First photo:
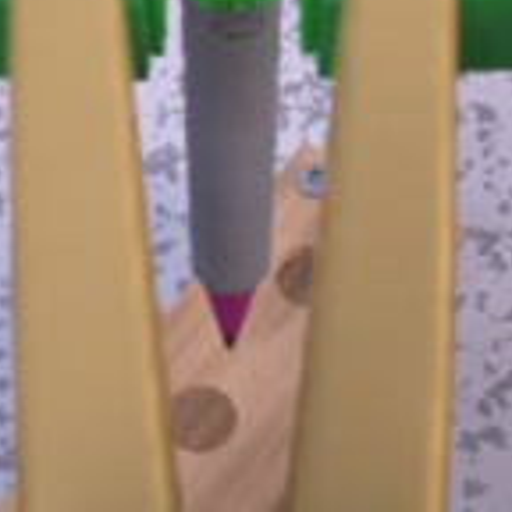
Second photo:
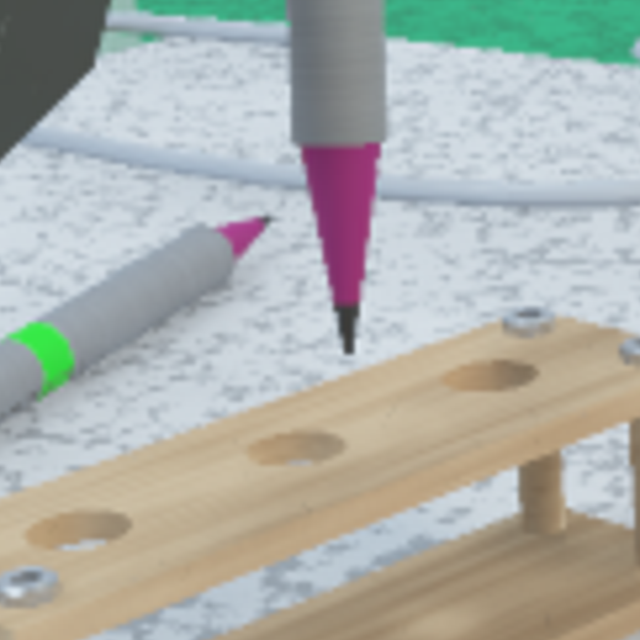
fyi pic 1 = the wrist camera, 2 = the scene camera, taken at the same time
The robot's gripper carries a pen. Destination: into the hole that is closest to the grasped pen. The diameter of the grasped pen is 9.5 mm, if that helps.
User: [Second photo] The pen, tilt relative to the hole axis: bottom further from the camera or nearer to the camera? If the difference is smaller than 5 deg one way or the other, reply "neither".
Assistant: nearer
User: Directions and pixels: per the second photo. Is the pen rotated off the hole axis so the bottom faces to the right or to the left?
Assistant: left
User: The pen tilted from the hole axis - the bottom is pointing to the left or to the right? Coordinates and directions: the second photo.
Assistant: left
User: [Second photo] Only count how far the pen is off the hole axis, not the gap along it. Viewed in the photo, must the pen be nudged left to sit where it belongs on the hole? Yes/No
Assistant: Yes
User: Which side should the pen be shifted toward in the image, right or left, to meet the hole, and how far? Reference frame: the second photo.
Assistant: Left, 6.1 mm
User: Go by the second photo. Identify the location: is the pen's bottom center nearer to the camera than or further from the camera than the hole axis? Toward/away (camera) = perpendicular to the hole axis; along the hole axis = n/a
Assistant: further
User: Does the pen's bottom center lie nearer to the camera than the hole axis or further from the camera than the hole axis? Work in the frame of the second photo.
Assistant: further
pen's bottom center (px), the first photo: (229, 347)
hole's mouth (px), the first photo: (199, 418)
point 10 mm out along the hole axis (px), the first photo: (197, 397)
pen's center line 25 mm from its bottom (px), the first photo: (230, 243)
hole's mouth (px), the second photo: (295, 448)
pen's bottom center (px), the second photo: (348, 354)
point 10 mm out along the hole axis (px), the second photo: (286, 351)
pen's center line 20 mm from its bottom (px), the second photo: (340, 153)
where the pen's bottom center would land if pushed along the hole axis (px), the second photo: (354, 420)
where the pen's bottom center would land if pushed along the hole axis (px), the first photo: (230, 363)
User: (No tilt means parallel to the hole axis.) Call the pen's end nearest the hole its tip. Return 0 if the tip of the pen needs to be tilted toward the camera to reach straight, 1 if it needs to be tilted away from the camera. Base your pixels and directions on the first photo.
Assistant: 1
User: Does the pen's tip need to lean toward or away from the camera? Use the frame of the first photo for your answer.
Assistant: It needs to lean away from the camera.
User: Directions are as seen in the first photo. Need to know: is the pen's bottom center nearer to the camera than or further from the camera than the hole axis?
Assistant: further
